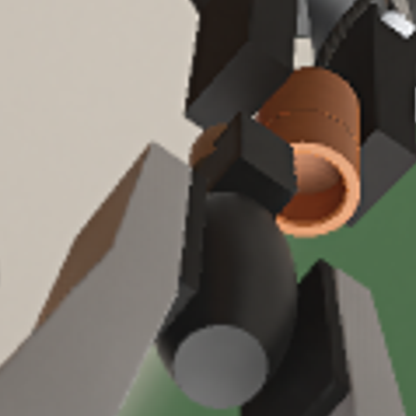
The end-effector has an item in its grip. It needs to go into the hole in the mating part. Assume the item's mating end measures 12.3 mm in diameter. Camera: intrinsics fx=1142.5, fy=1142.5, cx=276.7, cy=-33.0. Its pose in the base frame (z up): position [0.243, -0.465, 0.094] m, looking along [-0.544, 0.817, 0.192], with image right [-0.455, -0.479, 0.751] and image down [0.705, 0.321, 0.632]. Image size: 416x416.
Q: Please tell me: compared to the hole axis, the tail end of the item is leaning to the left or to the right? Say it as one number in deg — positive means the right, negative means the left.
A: 3.8
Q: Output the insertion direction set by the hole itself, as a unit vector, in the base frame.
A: [-0.82, 0.57, -0.05]
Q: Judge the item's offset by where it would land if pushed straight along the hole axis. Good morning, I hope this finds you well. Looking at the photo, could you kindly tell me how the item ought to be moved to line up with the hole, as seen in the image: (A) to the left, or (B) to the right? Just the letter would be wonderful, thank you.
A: B
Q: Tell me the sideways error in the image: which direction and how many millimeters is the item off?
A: Left, 12.4 mm
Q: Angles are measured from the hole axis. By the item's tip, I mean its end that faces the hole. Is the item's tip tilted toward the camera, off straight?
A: No.
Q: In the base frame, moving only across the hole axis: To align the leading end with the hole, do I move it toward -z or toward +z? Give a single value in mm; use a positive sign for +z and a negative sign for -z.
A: 13.2
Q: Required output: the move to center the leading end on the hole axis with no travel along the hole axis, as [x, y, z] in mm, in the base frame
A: [-2.1, -1.9, 13.2]
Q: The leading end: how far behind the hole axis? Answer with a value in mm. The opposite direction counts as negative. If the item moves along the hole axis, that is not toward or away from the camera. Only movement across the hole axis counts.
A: -5.4
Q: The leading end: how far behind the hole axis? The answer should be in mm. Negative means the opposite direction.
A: -5.4
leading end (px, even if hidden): (228, 158)
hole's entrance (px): (303, 190)
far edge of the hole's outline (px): (298, 224)
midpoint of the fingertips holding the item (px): (224, 266)
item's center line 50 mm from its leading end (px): (221, 333)
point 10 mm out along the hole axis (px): (300, 229)
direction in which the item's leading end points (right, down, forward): [-0.03, -0.24, 0.97]
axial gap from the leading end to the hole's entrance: 1.4 mm
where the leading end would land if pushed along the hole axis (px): (229, 153)
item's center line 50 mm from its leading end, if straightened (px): (186, 403)
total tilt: 12.5°
